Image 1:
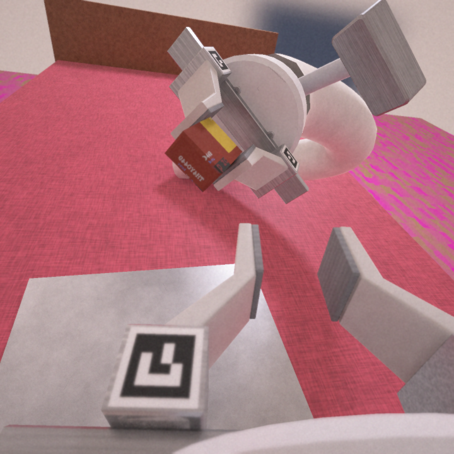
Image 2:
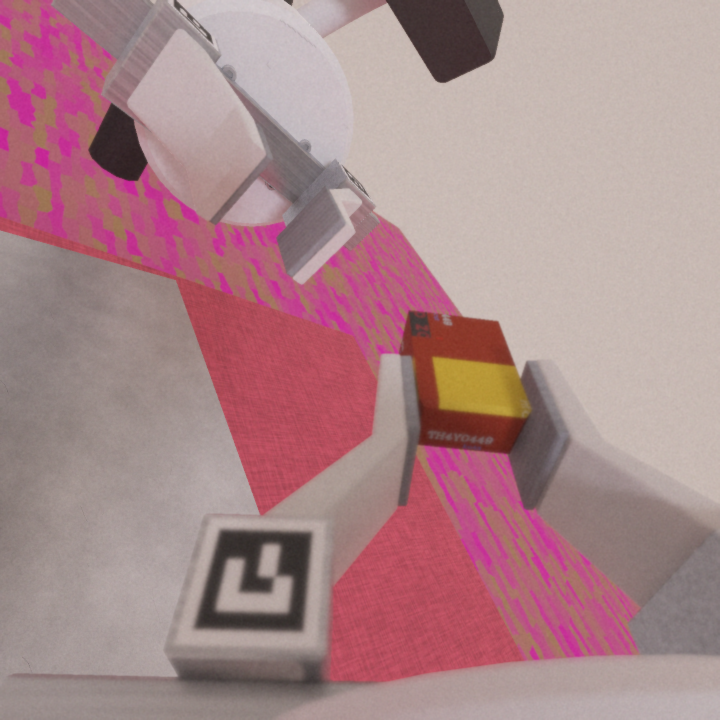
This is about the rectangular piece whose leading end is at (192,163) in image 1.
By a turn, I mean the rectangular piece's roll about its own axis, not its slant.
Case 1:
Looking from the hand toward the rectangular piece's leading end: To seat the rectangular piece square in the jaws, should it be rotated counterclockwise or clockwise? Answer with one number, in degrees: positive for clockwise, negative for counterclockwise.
-5
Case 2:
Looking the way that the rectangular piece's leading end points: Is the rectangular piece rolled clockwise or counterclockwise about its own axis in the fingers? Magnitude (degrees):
5 degrees clockwise
